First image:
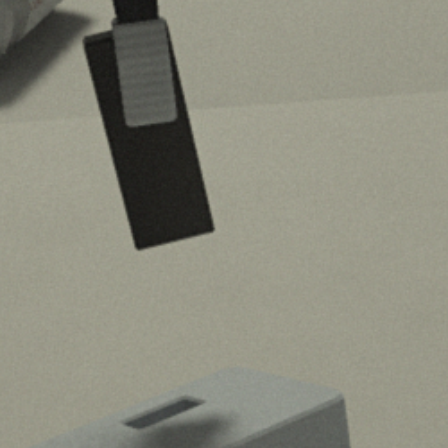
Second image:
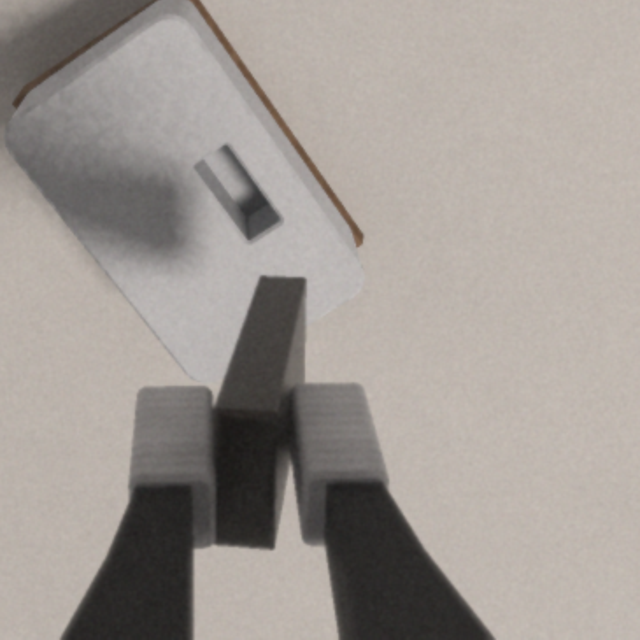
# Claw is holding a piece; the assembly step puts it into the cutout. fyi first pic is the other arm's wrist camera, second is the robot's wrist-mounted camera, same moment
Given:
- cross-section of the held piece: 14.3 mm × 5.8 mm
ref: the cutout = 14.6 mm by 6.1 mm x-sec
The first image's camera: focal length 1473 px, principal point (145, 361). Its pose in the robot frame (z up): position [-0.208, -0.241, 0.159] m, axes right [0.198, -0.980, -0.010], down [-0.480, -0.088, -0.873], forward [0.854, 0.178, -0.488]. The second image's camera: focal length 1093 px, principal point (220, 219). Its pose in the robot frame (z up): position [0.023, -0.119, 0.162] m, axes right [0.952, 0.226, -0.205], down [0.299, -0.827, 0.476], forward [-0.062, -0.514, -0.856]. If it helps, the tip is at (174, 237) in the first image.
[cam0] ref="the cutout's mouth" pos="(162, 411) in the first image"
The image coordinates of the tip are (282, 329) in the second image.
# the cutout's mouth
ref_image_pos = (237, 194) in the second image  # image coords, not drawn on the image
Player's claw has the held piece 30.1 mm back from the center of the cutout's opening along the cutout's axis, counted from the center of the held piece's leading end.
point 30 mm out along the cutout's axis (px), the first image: (135, 251)
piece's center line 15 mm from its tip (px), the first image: (155, 158)
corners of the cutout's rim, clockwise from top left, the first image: (120, 422), (184, 396), (204, 401), (140, 428)
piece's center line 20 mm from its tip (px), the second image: (264, 398)
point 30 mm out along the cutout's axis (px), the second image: (241, 275)
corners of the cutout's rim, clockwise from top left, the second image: (192, 167), (226, 144), (281, 221), (248, 242)
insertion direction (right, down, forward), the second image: [0.00, -0.35, 0.94]
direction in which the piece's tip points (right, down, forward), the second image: [0.15, -0.28, 0.95]
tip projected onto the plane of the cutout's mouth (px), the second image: (271, 239)
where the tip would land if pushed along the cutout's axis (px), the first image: (200, 396)

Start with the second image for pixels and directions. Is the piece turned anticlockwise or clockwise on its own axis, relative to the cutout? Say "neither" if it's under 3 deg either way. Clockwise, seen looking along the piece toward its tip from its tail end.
clockwise

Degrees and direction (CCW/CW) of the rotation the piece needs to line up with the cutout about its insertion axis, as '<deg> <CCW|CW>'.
34 CCW

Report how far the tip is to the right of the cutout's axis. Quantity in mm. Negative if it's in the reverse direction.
5

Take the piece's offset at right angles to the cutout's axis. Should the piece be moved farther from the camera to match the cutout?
No

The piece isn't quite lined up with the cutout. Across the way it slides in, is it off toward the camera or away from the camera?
away

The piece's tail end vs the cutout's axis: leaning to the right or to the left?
left

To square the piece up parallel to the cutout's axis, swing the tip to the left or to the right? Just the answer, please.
left

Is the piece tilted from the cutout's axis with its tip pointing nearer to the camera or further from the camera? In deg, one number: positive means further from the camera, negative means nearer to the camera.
5

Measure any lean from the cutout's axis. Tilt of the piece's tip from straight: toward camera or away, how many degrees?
Away, 5°

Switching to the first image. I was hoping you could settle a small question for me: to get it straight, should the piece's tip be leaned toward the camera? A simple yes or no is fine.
Yes

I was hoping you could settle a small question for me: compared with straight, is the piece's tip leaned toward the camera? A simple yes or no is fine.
No

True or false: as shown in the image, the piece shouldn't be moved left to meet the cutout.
False

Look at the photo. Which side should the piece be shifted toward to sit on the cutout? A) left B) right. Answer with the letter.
A
